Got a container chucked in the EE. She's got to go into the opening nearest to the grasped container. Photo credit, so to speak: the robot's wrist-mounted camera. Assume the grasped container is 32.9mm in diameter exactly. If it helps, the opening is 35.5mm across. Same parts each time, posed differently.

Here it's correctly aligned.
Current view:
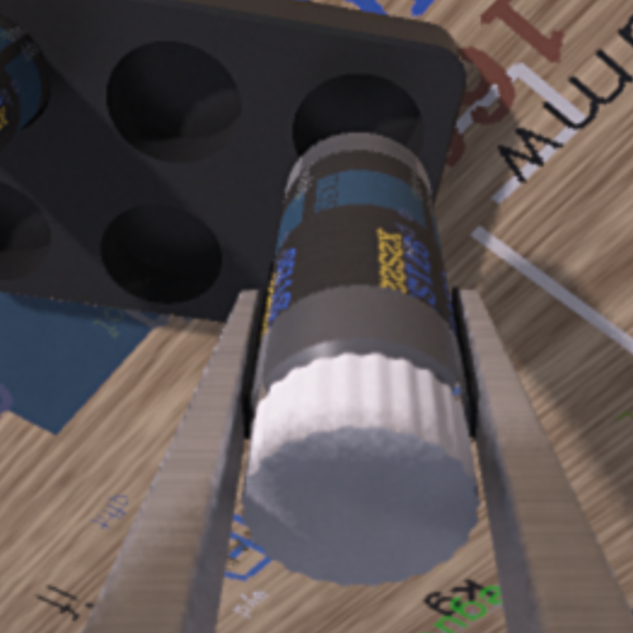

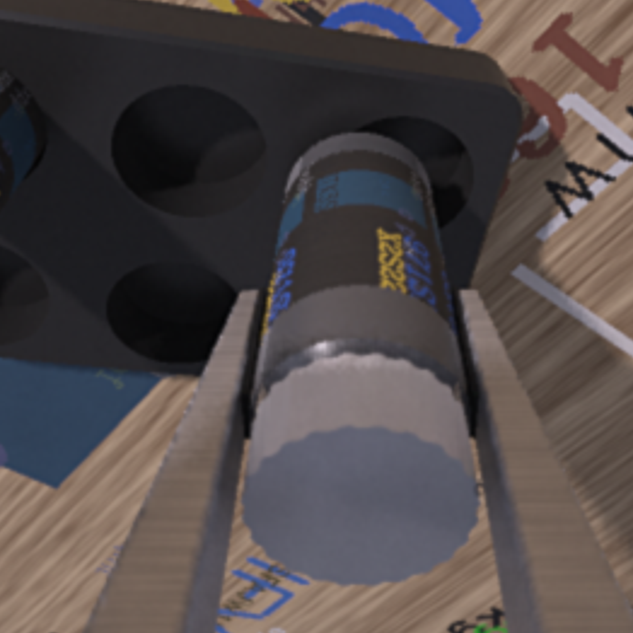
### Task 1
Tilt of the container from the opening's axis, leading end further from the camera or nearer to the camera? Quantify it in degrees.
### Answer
further, 3°
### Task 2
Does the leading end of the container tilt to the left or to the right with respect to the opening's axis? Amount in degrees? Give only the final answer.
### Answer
right, 2°
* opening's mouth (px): (399, 181)
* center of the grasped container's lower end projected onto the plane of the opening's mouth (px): (357, 181)
